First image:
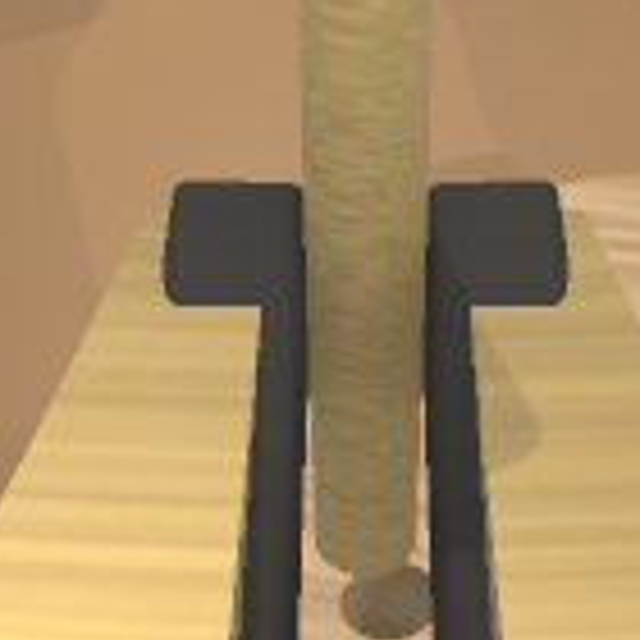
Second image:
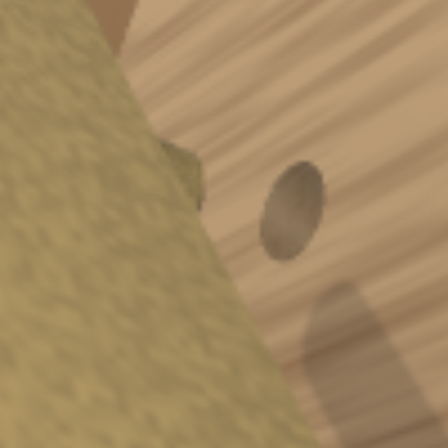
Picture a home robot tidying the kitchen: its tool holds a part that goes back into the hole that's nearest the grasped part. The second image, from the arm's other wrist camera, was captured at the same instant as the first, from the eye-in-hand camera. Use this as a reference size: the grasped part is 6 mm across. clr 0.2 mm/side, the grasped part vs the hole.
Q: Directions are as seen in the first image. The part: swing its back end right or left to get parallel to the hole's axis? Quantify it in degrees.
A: 7.2 degrees left
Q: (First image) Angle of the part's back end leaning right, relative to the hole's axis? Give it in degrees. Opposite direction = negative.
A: 7.2
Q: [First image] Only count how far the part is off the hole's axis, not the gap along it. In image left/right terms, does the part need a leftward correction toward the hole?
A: No
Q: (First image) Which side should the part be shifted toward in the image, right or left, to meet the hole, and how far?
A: Right, 0.7 mm
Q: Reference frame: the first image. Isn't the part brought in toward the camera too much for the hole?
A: Yes
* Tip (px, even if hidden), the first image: [365, 544]
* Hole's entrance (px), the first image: [390, 600]
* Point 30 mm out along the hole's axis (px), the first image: [320, 273]
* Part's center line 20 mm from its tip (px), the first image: [365, 314]
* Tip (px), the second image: [178, 202]
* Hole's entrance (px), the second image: [292, 211]
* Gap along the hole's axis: 8.1 mm
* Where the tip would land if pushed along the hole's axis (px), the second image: [290, 231]
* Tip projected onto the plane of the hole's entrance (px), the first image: [382, 616]
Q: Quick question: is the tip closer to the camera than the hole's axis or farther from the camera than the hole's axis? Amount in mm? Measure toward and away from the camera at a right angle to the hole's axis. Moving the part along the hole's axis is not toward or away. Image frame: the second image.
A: 0.5 mm closer
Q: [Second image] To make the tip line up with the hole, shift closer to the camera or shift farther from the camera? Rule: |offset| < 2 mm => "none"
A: none
